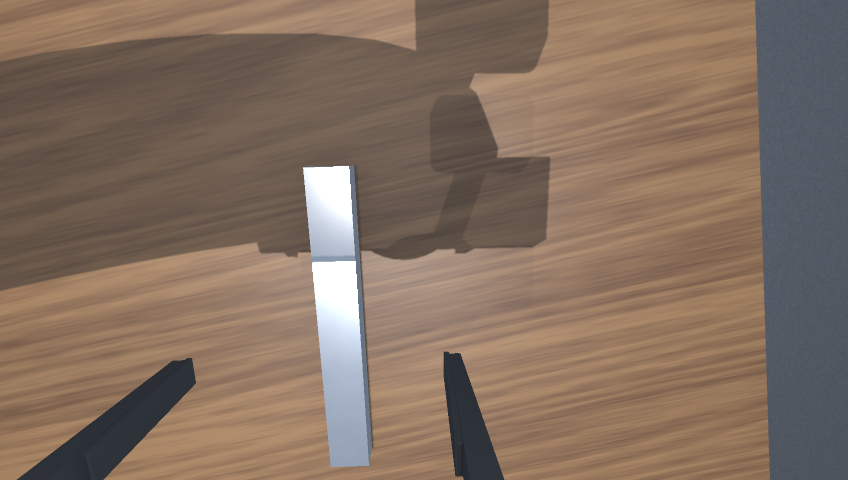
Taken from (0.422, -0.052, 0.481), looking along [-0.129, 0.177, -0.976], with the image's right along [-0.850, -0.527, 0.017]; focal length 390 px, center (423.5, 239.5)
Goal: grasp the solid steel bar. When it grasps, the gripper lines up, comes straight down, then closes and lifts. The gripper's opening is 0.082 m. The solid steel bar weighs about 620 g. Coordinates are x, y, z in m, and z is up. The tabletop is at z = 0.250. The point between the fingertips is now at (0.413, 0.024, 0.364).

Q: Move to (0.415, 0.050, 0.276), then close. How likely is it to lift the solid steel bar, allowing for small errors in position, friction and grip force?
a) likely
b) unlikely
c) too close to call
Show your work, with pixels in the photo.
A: Open fingertips: (259, 318) and (406, 315)
Their height above the table: 0.026 m
Way in: clear.
Between the pads: nothing. They close 0.009 m short of it.
Answer: b

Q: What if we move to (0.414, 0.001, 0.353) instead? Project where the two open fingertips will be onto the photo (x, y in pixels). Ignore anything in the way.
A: (237, 299) and (475, 293)

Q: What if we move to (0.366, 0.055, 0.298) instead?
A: (323, 389) and (479, 384)

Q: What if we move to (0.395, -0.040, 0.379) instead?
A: (327, 245) and (630, 238)

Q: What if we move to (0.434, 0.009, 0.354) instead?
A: (173, 291) and (414, 286)

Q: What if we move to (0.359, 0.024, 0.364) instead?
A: (340, 443) and (575, 437)

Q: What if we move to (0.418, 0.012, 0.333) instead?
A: (240, 297) and (444, 292)

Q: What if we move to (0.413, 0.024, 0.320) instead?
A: (250, 316) and (436, 311)

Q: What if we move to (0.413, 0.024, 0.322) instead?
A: (250, 318) and (438, 313)
